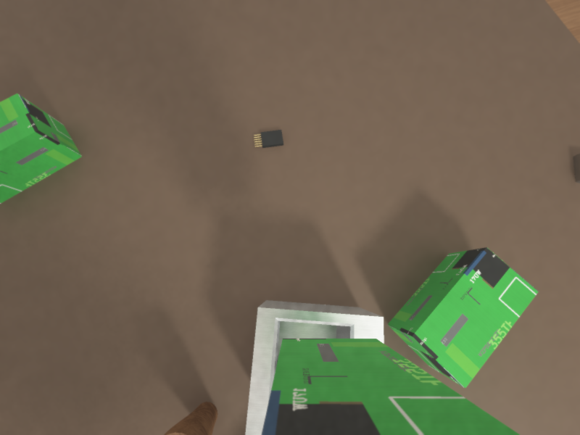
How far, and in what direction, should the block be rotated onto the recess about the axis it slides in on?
4 degrees clockwise

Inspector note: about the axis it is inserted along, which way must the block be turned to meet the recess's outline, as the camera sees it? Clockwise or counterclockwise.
clockwise

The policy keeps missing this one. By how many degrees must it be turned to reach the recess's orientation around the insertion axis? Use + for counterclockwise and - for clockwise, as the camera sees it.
-4°

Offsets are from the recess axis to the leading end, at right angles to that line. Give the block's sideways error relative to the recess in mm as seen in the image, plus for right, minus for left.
+5 mm

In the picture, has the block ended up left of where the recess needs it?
No

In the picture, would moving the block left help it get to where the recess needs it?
Yes
